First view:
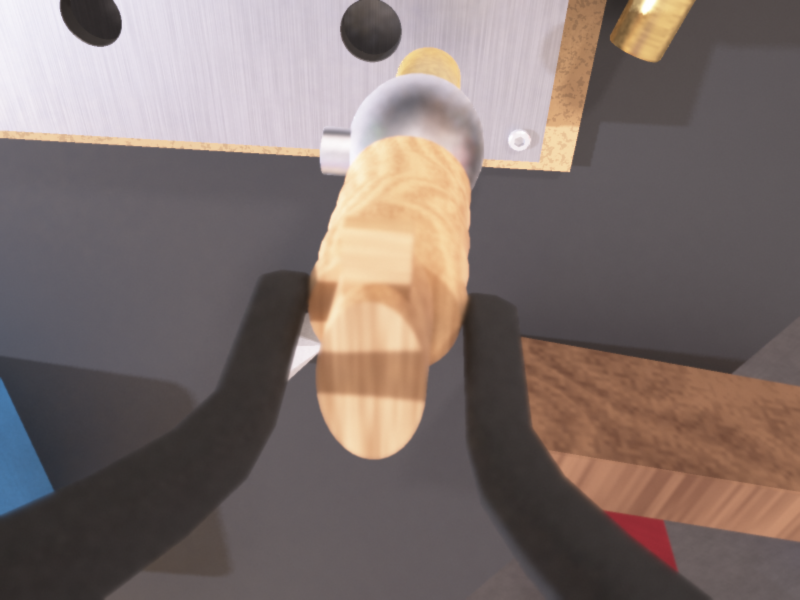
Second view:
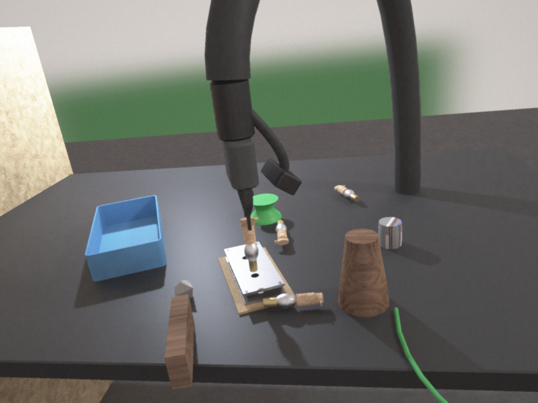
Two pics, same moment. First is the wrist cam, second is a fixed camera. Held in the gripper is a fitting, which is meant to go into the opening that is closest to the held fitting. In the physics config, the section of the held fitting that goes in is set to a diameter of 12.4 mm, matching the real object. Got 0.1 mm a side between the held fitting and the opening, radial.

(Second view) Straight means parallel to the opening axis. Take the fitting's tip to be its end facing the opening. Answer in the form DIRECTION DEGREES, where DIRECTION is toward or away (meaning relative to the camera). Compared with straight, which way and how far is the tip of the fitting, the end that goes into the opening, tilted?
toward 2
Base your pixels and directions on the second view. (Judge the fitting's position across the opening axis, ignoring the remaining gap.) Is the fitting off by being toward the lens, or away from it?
Toward the lens, 13 mm.
